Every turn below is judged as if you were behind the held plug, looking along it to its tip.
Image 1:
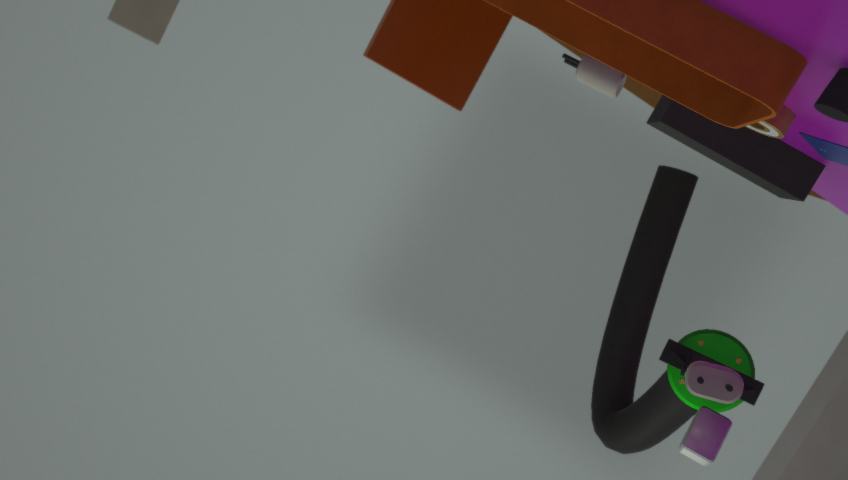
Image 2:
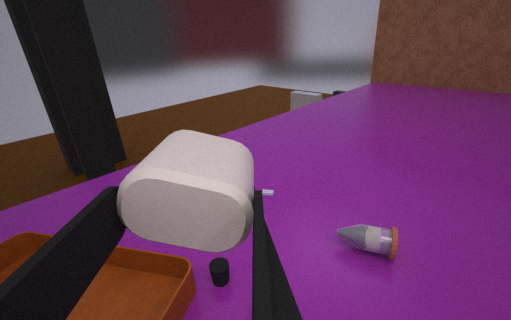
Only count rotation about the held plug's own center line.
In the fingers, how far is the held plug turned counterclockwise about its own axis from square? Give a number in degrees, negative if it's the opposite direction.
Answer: -12
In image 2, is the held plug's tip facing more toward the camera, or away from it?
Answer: Away
